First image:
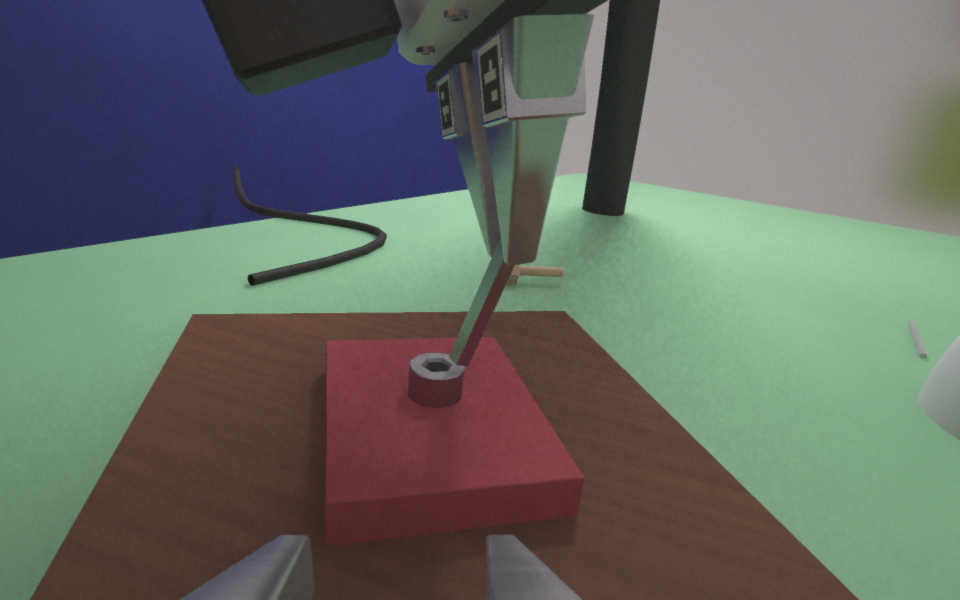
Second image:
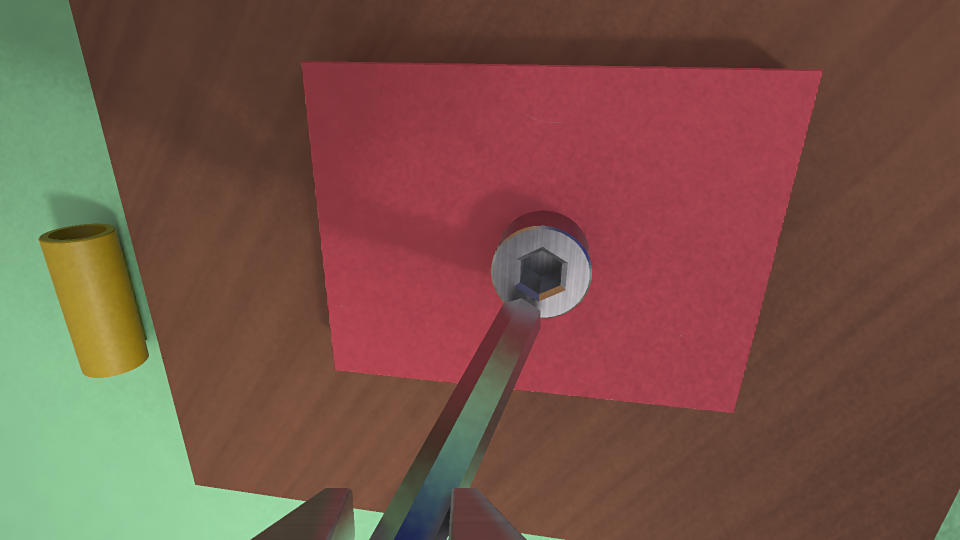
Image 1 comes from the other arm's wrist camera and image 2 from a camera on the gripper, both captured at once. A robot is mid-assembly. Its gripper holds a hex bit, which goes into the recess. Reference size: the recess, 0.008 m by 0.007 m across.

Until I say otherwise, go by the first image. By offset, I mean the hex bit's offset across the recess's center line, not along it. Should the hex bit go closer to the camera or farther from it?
Farther

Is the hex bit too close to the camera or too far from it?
Too close

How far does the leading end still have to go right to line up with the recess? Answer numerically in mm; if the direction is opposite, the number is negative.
-6.7

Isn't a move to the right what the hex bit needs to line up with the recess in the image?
No

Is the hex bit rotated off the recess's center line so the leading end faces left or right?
Left

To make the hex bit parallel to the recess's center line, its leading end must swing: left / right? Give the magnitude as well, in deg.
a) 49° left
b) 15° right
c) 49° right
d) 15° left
b

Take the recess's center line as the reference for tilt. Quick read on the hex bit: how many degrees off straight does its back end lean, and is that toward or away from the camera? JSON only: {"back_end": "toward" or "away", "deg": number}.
{"back_end": "toward", "deg": 10}

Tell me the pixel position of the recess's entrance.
(437, 364)

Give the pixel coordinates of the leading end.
(459, 359)

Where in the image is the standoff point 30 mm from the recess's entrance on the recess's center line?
(444, 272)

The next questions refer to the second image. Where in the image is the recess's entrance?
(540, 274)

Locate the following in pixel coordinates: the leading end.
(522, 314)

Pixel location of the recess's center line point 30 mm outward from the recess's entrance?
(529, 373)

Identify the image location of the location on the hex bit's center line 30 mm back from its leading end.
(449, 459)

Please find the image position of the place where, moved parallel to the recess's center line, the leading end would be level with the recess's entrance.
(523, 307)

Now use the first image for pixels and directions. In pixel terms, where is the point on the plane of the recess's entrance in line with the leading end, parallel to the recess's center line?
(458, 367)

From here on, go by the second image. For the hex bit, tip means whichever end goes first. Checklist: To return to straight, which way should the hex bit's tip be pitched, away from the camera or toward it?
The tip should be pitched 14° away from the camera.

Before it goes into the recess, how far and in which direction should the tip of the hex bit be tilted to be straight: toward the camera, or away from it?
14° away from the camera
